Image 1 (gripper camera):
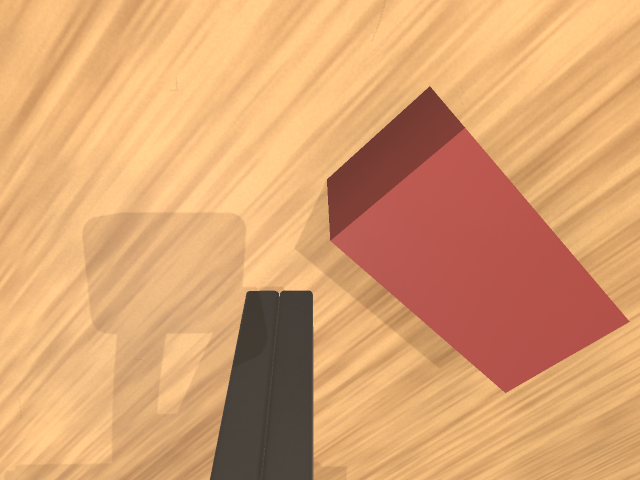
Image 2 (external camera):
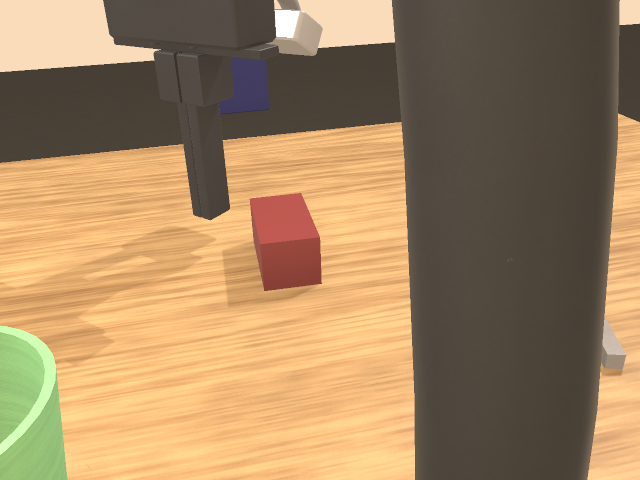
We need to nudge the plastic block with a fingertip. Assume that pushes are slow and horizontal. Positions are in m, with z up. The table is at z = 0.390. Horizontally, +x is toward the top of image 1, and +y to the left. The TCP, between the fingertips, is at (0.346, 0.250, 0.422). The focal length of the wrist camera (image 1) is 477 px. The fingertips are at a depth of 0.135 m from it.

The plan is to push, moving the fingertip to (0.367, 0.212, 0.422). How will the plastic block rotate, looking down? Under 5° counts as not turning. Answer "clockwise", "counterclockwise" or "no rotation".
clockwise
